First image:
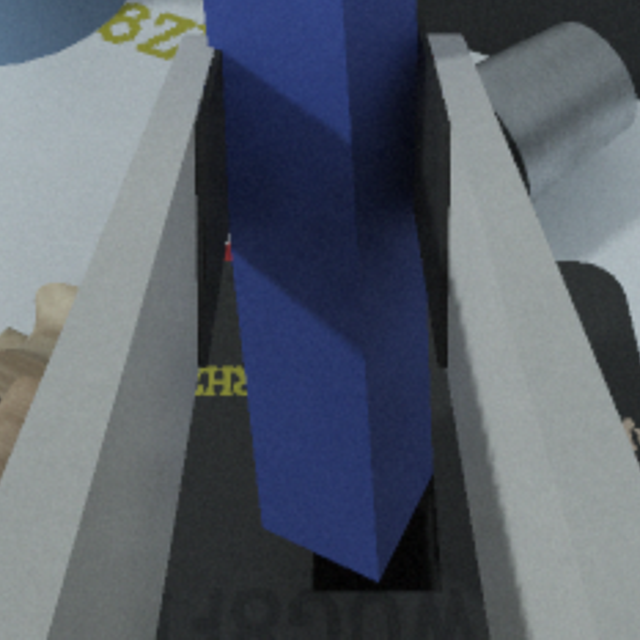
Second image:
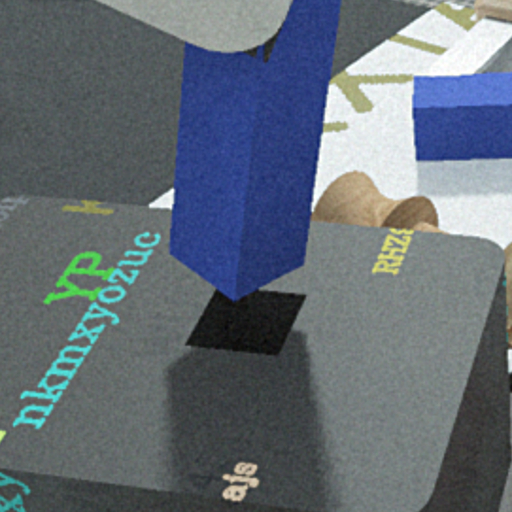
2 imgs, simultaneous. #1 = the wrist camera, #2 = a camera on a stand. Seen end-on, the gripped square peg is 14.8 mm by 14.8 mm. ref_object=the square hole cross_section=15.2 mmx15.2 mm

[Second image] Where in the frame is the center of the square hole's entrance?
[247, 319]
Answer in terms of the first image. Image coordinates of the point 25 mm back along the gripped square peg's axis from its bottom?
[337, 338]
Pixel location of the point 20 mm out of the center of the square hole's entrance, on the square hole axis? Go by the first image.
[379, 436]
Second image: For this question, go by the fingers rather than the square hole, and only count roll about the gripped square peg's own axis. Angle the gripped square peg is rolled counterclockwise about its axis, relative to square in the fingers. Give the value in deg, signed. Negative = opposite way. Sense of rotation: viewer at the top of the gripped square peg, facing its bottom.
-28
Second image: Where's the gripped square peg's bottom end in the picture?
[236, 259]
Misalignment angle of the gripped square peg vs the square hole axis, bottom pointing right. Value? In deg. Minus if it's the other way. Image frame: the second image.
-12
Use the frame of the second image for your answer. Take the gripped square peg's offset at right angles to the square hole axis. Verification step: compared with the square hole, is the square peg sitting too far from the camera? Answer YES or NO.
YES
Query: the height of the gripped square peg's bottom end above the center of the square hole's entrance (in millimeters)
9.1 mm
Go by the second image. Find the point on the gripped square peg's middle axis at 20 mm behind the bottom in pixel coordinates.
[248, 150]
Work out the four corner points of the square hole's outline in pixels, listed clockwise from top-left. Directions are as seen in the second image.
[217, 285], [307, 294], [278, 356], [184, 345]
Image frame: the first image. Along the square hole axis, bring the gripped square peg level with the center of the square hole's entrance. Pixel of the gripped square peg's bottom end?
[348, 538]
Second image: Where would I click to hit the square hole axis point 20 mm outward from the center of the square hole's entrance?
[230, 214]
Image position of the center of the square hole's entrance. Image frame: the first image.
[374, 524]
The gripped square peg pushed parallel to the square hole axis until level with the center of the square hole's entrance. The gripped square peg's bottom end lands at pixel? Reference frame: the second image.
[244, 305]
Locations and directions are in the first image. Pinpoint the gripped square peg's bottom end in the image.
[349, 499]
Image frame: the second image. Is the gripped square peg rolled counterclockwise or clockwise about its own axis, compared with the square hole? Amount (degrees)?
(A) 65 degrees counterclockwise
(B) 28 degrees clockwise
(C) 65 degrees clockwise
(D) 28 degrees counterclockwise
B
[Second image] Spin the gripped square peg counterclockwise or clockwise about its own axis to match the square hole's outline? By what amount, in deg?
counterclockwise, 28 degrees
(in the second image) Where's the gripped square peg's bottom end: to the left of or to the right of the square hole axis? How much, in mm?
left, 0.1 mm
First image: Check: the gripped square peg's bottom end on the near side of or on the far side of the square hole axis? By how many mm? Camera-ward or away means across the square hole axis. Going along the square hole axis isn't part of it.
near side, 1.8 mm
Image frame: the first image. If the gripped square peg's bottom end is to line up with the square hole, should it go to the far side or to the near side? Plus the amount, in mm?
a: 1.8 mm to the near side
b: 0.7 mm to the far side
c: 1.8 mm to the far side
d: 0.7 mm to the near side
c
